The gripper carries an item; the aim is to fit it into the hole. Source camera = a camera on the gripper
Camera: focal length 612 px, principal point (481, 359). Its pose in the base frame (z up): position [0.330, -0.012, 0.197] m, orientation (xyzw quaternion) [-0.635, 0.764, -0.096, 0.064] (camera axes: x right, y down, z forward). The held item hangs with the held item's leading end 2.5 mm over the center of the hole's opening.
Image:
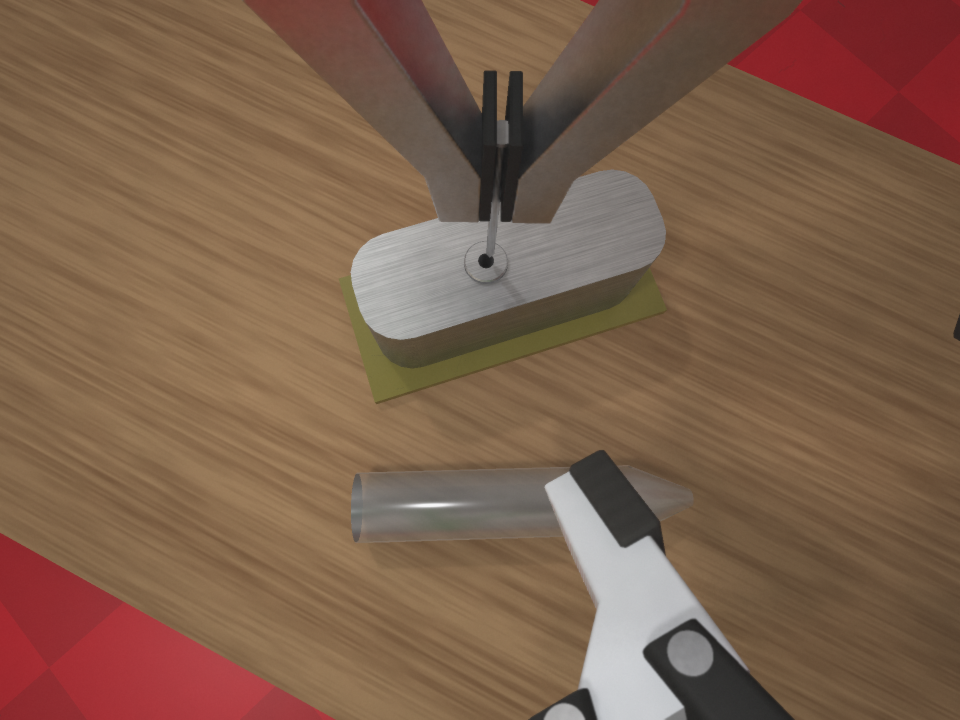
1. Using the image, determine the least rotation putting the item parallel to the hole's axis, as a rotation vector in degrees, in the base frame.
[0, 0, 0]

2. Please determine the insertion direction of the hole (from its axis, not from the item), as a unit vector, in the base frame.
[0.00, 0.00, -1.00]

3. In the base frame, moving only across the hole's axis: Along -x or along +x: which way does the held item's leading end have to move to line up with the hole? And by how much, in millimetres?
+x, 0.1 mm

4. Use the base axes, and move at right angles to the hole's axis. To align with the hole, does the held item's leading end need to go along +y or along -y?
+y

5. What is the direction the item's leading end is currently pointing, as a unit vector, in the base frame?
[0.00, 0.00, -1.00]
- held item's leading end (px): (489, 257)
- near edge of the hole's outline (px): (485, 268)
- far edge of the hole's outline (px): (486, 253)
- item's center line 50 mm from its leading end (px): (499, 153)
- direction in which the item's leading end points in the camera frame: [-0.03, 0.23, 0.97]
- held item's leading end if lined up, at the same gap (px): (486, 257)
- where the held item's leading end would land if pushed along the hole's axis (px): (489, 260)
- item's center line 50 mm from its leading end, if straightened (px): (499, 153)
